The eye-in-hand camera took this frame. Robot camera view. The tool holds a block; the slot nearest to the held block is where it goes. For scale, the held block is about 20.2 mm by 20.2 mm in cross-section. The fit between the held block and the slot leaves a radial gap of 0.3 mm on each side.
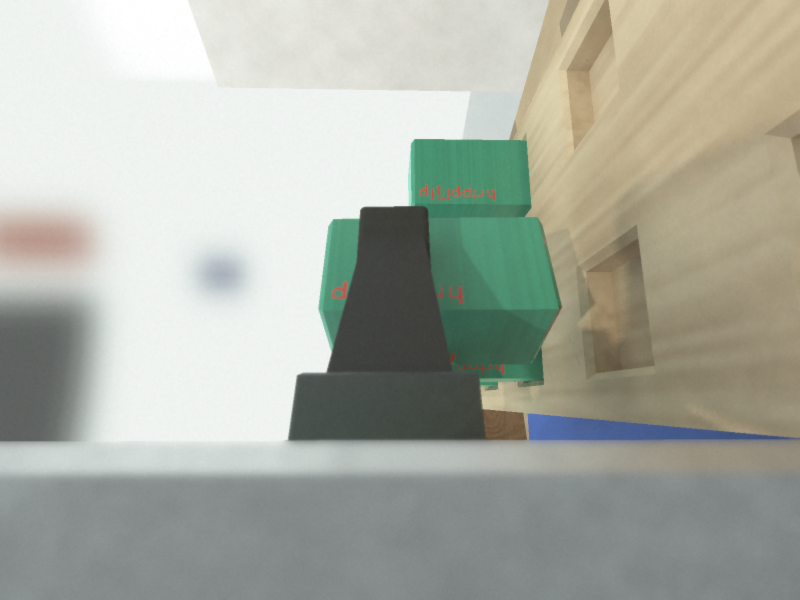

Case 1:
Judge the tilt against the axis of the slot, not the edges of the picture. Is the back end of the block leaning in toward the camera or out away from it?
away

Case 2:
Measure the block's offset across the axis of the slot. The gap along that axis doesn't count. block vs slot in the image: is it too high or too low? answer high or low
high

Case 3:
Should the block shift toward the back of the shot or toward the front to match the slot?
Toward the front

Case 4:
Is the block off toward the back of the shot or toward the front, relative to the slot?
Toward the back
